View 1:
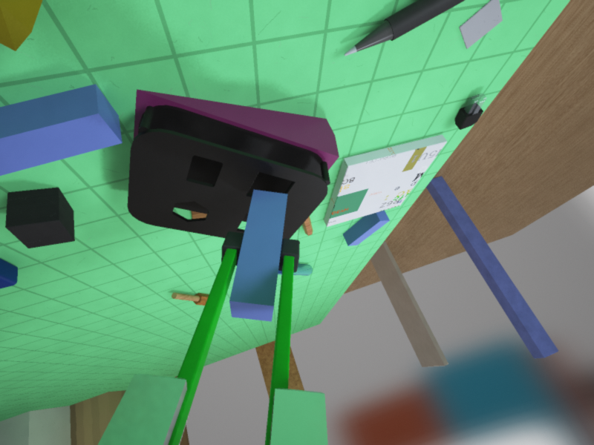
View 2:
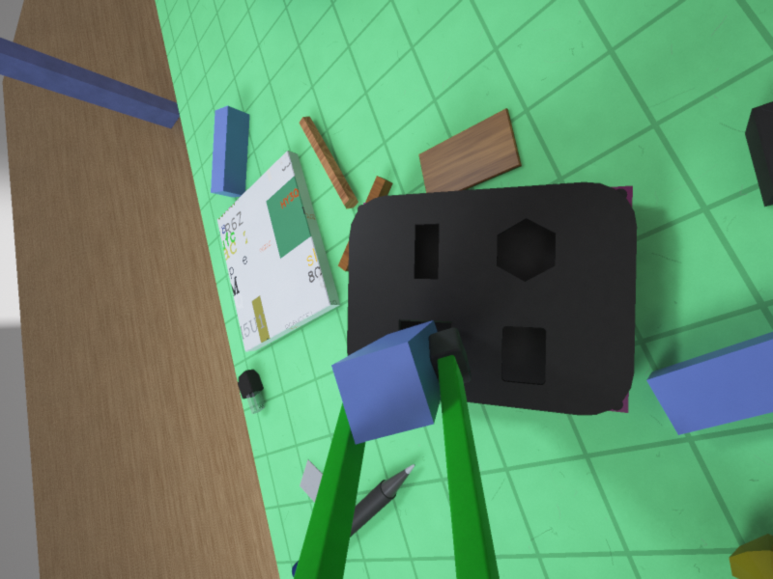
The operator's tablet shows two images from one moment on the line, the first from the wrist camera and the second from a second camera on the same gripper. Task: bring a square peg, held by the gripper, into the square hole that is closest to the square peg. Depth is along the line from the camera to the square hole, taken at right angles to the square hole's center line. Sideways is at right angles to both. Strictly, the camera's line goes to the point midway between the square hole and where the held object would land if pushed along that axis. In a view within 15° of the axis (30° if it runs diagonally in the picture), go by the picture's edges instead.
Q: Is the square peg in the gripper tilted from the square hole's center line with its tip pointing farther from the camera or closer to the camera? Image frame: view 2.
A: farther
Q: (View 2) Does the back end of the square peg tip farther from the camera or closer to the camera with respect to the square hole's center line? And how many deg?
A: 8° closer
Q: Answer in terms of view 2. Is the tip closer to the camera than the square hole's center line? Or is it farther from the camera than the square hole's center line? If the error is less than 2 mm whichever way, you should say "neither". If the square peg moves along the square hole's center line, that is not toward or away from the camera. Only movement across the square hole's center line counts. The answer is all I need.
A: neither
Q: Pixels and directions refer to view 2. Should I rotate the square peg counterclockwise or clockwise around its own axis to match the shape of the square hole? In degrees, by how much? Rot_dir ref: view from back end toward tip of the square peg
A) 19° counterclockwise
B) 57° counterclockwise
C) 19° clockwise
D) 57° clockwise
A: C
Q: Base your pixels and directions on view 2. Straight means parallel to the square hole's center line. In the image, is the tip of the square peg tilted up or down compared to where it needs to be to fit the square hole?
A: up
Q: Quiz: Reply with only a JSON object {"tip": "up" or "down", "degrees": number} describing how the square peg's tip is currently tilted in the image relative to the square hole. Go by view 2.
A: {"tip": "up", "degrees": 4}
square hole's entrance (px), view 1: (270, 189)
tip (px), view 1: (269, 203)
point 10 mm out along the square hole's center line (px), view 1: (270, 200)
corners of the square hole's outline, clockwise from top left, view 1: (259, 172), (294, 182), (279, 203), (246, 195)
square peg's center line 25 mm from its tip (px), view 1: (264, 234)
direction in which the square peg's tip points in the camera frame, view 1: [0.07, -0.79, 0.61]
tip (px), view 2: (417, 350)
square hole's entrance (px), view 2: (424, 348)
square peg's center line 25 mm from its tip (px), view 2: (409, 360)
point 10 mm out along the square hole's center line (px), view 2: (418, 350)
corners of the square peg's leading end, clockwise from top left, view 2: (387, 334), (433, 320), (449, 367), (402, 380)
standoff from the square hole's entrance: 11 mm
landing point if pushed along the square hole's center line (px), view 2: (424, 347)
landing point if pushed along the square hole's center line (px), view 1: (269, 189)
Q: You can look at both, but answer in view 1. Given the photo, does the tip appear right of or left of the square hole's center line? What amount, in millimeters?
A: 0 mm
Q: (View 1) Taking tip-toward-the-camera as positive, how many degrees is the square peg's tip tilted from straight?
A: -4 degrees
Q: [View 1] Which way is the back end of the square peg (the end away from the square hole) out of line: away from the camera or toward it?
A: Toward it
